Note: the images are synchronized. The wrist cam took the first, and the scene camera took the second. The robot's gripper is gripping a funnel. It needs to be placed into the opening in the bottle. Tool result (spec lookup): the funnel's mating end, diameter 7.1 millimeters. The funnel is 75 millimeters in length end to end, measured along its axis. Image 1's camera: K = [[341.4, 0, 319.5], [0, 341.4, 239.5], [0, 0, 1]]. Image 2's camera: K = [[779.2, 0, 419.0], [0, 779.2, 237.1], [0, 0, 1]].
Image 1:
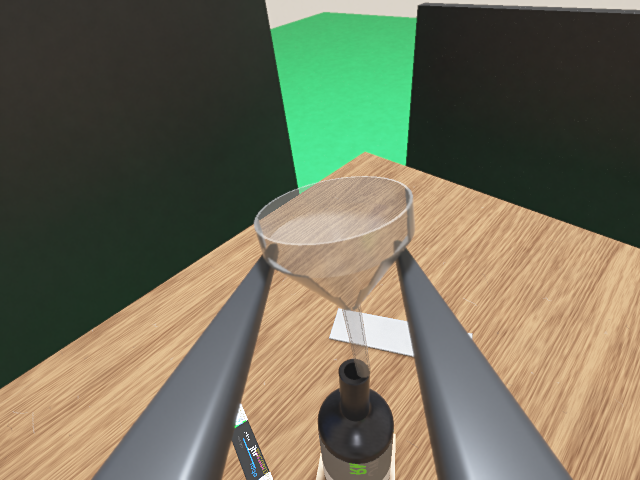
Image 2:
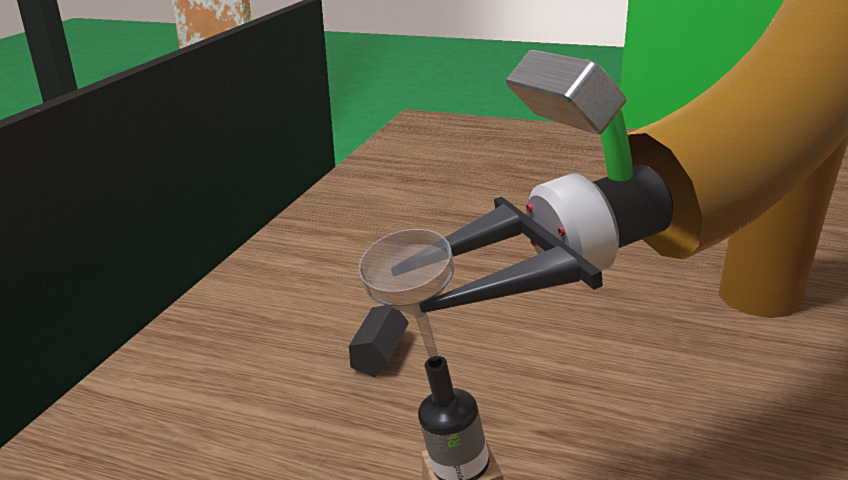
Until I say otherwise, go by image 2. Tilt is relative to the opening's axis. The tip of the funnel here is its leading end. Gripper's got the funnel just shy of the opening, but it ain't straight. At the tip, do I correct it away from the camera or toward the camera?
Toward
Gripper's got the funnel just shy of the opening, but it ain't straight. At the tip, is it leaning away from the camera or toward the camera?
Away
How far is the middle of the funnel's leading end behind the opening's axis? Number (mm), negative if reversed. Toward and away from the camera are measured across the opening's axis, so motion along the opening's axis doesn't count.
4.1
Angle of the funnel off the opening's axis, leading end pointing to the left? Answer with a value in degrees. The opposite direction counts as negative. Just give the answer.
-2
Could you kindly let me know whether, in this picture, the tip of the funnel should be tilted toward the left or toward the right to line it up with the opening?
The tip should be tilted toward the left.
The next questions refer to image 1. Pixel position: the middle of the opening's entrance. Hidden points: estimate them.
(354, 370)
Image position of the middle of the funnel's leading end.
(363, 371)
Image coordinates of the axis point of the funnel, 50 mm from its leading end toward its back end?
(344, 270)
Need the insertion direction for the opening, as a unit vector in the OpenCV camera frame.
[0.07, 0.84, 0.53]
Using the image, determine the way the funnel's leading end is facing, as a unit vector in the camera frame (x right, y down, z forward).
[0.19, 0.87, 0.46]
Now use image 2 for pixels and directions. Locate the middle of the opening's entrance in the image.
(435, 362)
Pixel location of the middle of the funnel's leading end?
(434, 357)
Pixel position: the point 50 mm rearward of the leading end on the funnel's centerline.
(415, 293)
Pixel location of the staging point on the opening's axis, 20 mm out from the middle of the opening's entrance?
(428, 334)
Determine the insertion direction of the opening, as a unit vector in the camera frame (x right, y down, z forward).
[0.21, 0.85, 0.49]
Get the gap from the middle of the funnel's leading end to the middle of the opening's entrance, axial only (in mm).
0.9 mm
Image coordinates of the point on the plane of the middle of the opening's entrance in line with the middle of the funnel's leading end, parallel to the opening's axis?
(434, 358)
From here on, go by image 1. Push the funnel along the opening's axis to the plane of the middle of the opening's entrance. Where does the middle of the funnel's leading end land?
(364, 373)
